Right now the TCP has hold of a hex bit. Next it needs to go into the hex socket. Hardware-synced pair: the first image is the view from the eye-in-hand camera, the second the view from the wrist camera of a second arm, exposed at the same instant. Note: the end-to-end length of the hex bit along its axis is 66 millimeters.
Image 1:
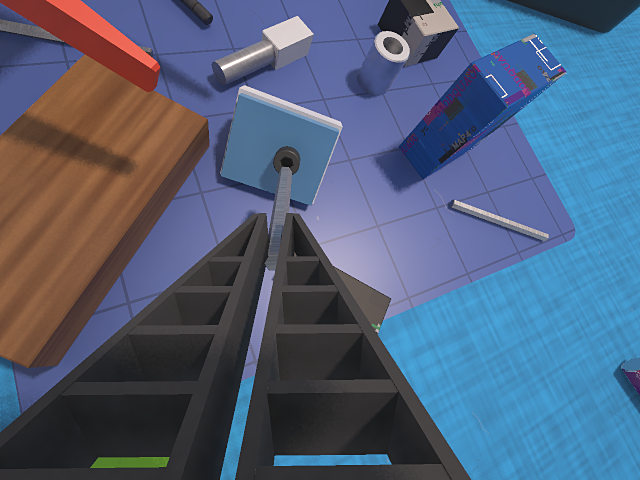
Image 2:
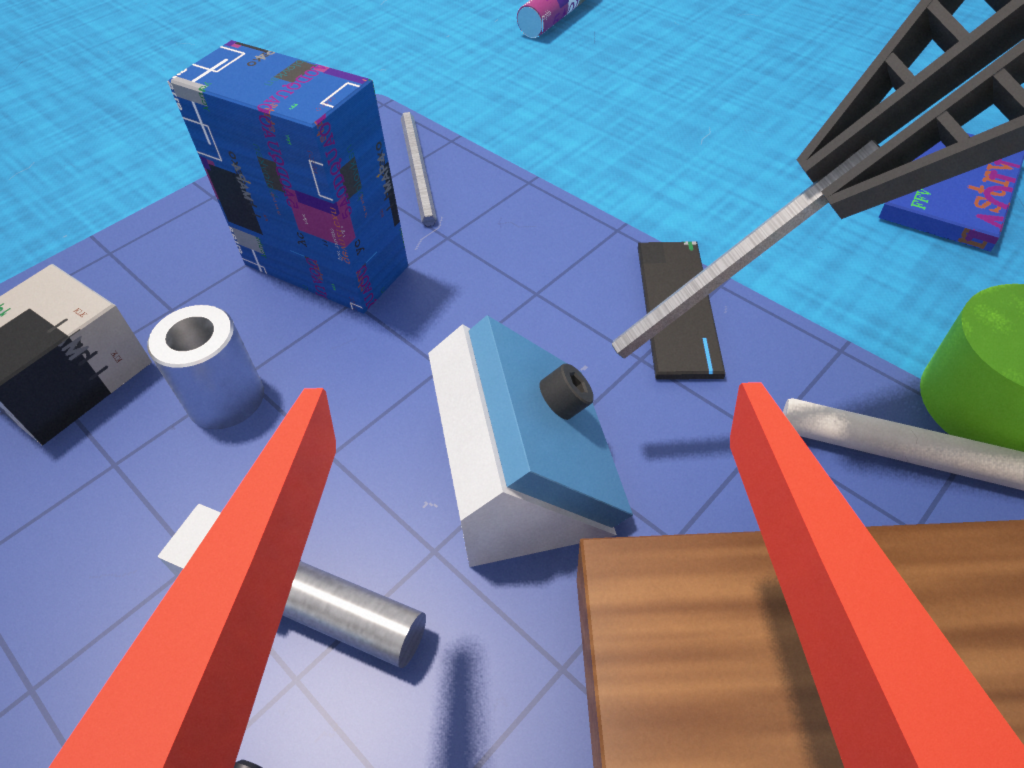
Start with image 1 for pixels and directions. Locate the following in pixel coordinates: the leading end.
[285, 172]
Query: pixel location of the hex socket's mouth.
[286, 163]
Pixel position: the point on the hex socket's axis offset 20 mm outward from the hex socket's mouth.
[282, 178]
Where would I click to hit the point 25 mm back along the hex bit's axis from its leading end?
[282, 196]
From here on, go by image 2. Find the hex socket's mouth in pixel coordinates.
[578, 382]
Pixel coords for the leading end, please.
[617, 350]
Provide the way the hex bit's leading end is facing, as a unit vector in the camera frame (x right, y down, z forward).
[-0.71, 0.58, 0.41]
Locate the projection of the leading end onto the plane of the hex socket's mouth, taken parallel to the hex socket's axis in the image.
[576, 380]
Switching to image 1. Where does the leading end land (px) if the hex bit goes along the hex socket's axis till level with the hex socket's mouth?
[287, 163]
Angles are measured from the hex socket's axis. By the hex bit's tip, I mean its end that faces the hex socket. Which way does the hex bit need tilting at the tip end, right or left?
Right
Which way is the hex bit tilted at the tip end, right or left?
Left
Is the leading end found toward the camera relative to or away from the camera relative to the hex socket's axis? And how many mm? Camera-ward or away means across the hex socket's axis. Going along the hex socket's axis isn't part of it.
0 mm
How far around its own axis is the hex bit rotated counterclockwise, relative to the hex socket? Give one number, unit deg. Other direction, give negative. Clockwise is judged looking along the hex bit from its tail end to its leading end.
20
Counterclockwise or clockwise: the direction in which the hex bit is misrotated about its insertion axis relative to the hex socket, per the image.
counterclockwise
